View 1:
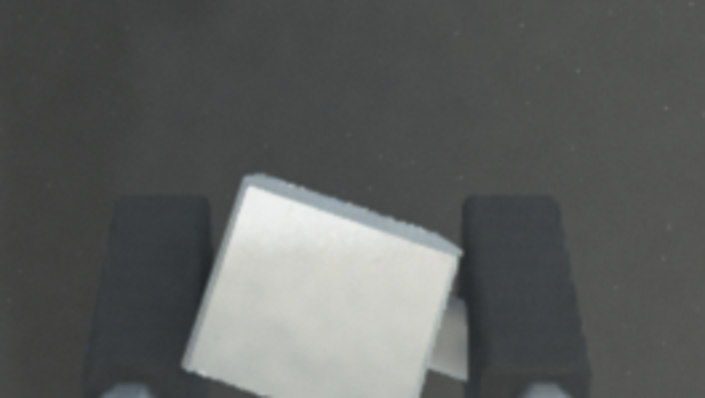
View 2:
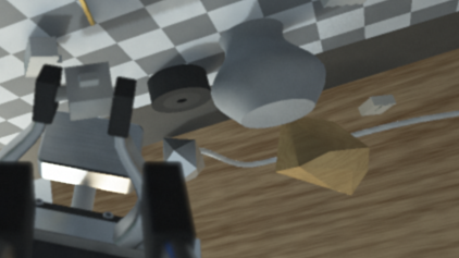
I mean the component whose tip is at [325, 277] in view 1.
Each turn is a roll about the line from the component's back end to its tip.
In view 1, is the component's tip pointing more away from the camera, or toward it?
away
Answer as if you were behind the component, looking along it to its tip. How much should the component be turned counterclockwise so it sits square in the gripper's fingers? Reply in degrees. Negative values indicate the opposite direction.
18
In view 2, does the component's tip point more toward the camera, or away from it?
toward
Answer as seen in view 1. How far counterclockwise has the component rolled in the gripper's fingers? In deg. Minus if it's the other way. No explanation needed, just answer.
-18
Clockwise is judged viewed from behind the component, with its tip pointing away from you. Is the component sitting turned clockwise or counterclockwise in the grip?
clockwise
